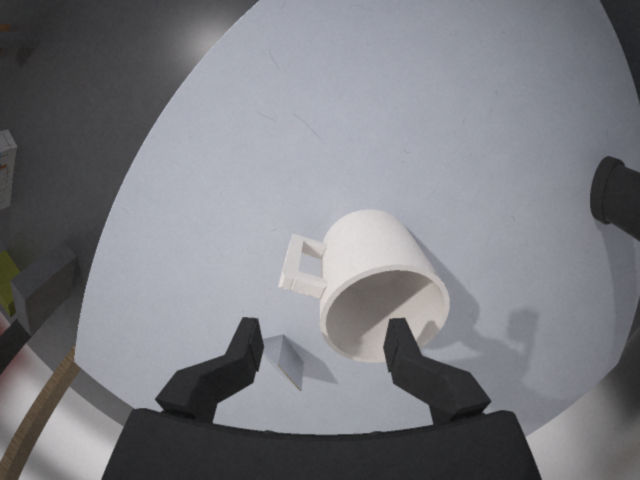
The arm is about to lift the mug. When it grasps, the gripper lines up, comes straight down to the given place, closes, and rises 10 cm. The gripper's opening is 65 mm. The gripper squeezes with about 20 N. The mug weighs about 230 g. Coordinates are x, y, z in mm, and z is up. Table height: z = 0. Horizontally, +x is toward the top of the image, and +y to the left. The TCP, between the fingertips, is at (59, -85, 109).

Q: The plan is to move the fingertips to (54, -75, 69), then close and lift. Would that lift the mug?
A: Yes.

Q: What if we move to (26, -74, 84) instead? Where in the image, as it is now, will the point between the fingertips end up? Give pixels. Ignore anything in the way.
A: (306, 341)

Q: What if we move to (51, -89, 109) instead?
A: (330, 345)
